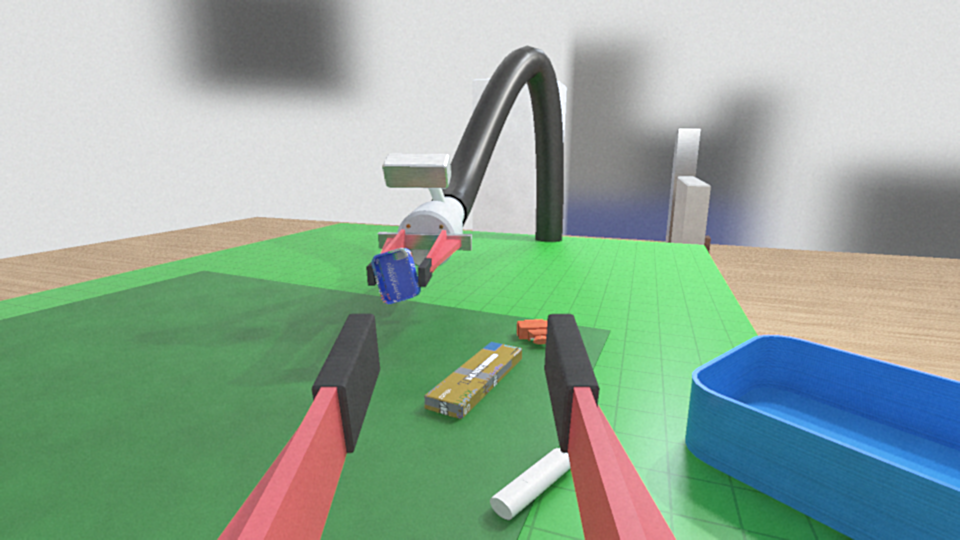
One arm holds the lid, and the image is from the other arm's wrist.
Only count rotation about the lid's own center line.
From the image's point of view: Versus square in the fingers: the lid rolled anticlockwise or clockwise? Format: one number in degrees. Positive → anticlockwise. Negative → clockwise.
17

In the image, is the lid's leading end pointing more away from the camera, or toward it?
toward
